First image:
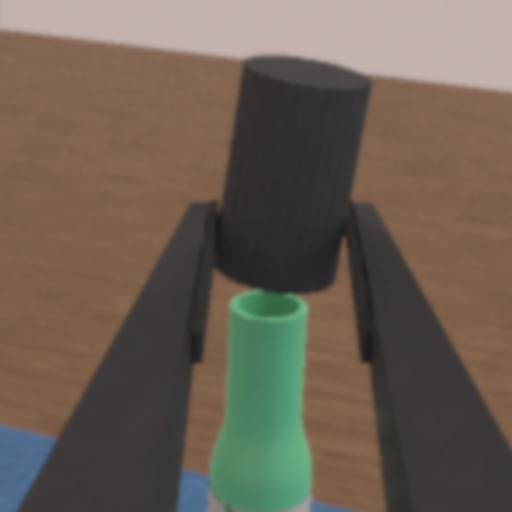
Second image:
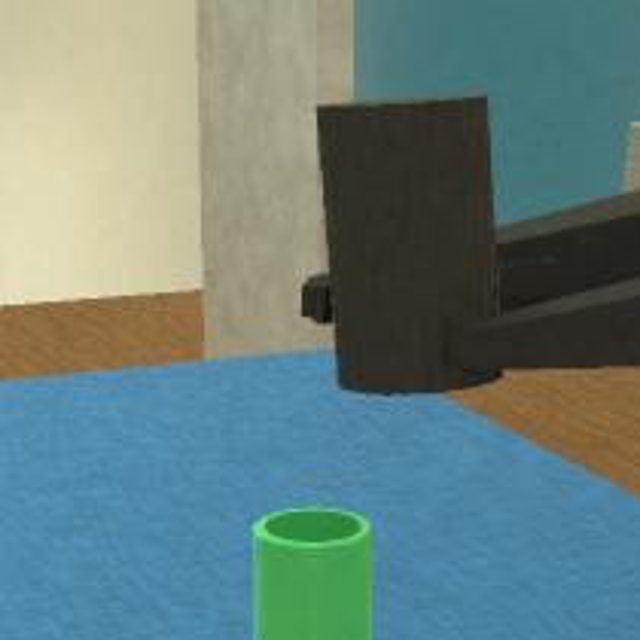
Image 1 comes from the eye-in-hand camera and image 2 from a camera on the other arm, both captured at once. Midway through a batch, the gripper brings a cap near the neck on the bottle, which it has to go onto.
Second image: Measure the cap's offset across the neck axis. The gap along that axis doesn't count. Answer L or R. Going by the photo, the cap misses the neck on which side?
R

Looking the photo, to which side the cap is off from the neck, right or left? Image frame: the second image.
Right

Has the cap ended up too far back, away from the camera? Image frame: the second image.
Yes

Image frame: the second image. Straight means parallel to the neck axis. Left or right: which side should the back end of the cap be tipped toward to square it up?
Right

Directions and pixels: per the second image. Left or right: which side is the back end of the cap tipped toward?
Left

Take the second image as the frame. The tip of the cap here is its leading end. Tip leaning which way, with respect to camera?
Toward the camera.
